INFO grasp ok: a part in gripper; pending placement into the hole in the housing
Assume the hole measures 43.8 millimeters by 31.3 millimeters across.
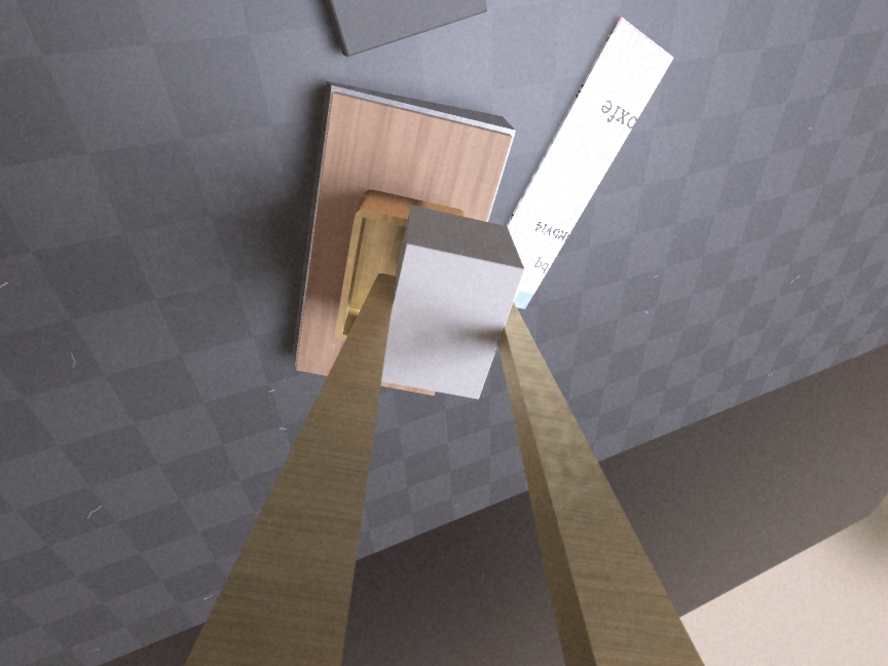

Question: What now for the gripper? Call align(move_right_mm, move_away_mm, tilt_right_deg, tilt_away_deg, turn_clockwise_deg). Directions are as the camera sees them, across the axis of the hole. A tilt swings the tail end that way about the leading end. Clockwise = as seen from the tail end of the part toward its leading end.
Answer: align(-14.2, 5.7, 0, 0, 0)
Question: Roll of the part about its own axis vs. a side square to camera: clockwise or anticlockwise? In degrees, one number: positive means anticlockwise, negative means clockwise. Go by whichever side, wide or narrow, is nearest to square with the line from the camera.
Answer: -16
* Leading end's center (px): [442, 276]
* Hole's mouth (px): [398, 289]
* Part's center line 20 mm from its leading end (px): [444, 308]
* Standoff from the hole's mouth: 1.1 mm
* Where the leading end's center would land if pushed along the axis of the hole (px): [442, 275]
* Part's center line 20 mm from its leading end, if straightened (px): [444, 308]
